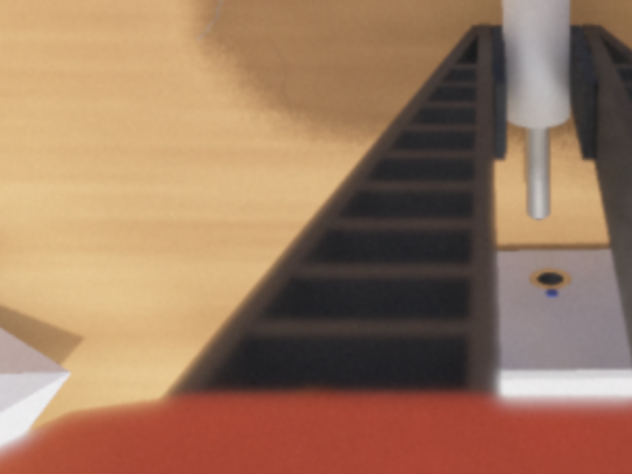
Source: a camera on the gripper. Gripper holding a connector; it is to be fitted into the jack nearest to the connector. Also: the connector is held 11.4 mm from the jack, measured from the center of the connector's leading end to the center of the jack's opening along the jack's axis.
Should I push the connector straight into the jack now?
No. Tilt the connector's rear end 3° away from the viewer, pivoting on its leading end. Shift the connector 1.9 mm to the right. Then guide it straight in.
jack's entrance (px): (550, 279)
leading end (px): (538, 215)
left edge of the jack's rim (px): (536, 278)
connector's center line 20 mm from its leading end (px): (537, 102)
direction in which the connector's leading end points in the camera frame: [0.03, 0.94, 0.35]
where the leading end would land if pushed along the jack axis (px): (538, 278)
